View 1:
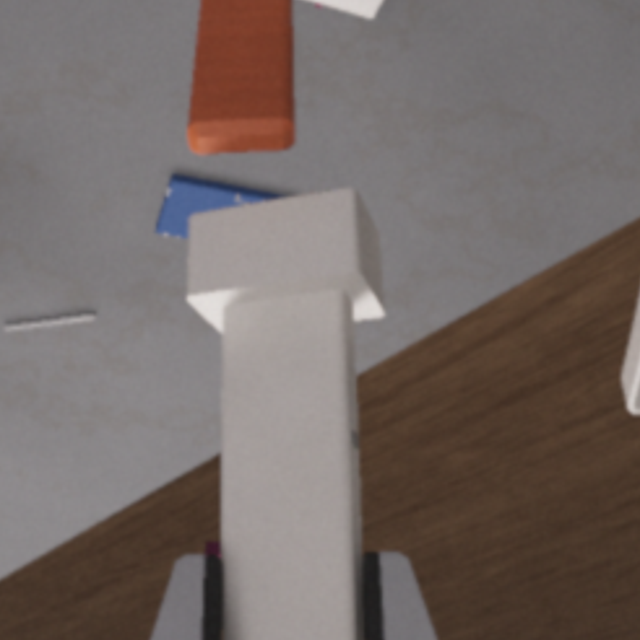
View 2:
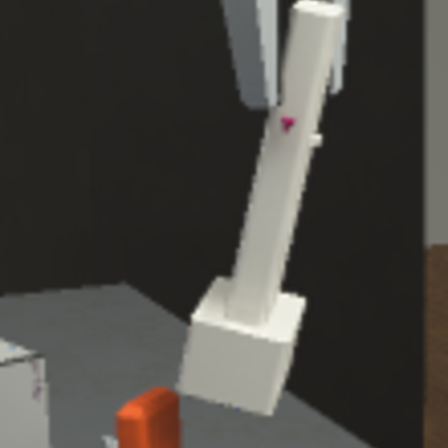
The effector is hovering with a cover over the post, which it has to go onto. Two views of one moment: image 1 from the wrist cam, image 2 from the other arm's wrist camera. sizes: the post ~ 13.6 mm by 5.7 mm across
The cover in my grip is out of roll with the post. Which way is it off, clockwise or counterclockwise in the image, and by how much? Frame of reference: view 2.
Counterclockwise, by 15°.
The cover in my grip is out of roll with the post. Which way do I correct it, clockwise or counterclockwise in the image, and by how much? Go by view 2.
Clockwise, by 15°.
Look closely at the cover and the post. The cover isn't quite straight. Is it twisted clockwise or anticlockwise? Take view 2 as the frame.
anticlockwise
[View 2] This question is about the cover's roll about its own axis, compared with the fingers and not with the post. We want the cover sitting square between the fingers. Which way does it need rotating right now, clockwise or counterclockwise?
It needs rotating clockwise, by 17°.
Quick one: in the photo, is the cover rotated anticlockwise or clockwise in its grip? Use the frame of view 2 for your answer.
It's rotated anticlockwise in its grip.
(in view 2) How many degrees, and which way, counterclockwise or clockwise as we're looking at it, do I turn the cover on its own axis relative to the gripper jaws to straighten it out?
17 degrees clockwise
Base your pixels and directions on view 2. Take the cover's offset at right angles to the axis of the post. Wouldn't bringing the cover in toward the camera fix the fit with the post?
No
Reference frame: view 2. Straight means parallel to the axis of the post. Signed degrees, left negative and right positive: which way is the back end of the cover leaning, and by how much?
+13°
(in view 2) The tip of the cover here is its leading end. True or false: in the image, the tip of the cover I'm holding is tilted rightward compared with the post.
False
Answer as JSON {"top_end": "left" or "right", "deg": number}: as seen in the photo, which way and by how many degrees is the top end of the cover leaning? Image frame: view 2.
{"top_end": "right", "deg": 13}
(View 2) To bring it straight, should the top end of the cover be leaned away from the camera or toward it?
Lean it 7 degrees away from the camera.
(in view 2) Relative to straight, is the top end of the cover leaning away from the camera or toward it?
It leans 7 degrees toward the camera.
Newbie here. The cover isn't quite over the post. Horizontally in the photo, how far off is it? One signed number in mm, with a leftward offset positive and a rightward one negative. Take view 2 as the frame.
-13.7 mm
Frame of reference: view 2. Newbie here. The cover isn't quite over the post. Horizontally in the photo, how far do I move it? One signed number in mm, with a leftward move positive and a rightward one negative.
+13.7 mm
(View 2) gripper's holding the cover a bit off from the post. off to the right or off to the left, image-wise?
to the right
